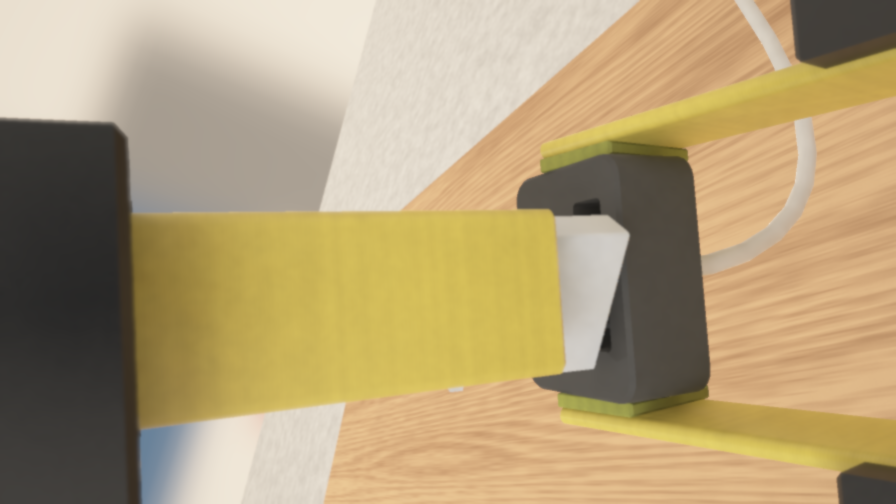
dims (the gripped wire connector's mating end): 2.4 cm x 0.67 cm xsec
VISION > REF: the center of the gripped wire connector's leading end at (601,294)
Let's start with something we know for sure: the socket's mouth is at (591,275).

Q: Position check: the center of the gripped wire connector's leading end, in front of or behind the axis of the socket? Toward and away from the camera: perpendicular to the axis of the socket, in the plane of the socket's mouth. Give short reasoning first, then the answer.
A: Leading end at (601,294), socket at (591,275)
Gap along the axis ≈ 2.7 mm
Pushed straight in, it lands at (615,292)
Its miss has a component of 22.1 px toward the viewer
Scale that way ≈ 3.95 px/mm
Offset = 22.1 / 3.95 = 5.6 mm
Final answer: in front
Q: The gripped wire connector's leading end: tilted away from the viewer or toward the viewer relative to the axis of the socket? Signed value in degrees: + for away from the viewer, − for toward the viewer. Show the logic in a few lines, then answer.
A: If it were straight, the gripped wire connector would be seen about 52° from end-on
It's seen about 58° from end-on
Its tail end leans 58 - 52 = 6° away from the viewer, so its leading end points toward the viewer
Final answer: -6
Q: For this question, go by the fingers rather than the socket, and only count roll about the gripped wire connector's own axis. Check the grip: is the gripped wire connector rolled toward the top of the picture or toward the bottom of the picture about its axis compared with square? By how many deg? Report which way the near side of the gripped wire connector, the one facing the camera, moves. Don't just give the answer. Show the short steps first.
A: Across its leading end, its midline runs from (584,357) to (619,223)
Square in the fingers, that would run from (607,372) to (595,216)
So it's rolled about 32° toward the bottom of the picture
Final answer: down, 32°
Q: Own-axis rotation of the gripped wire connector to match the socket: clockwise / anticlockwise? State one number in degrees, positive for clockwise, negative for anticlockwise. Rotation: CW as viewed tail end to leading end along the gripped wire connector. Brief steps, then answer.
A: Across its leading end, its midline runs from (584,357) to (619,223)
Matched to the socket, that would run from (607,372) to (595,216)
So it's rolled about 32° clockwise
Final answer: -32
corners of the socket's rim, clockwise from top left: (572,203), (599,196), (612,352), (583,350)
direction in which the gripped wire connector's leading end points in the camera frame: [0.94, -0.04, 0.33]
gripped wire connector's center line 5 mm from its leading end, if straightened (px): (574,296)
